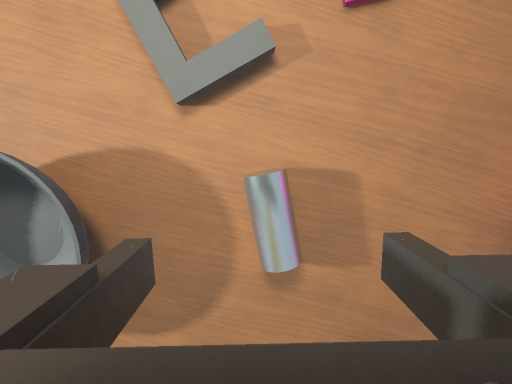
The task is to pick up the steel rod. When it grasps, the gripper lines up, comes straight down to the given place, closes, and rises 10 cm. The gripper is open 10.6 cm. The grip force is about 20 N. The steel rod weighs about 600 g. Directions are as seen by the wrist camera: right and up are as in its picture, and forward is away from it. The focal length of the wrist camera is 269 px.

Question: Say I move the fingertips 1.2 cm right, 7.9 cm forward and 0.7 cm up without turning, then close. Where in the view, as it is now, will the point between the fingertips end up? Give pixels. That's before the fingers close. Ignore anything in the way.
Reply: [278, 222]

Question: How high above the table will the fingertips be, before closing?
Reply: 3.3 cm

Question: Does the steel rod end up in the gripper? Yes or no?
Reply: No
